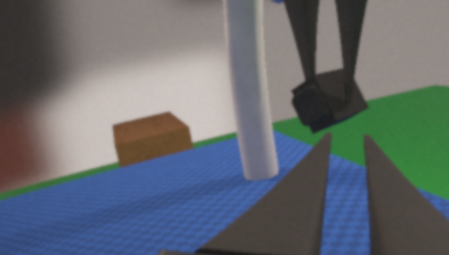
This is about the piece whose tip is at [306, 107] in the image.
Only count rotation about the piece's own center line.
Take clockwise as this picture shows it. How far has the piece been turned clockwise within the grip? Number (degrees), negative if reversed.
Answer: -17.5

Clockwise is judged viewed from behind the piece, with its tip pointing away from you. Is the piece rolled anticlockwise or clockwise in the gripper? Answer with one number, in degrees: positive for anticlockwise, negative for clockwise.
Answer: -17.5

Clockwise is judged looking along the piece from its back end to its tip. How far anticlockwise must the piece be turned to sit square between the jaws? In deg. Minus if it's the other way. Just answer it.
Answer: +17.5
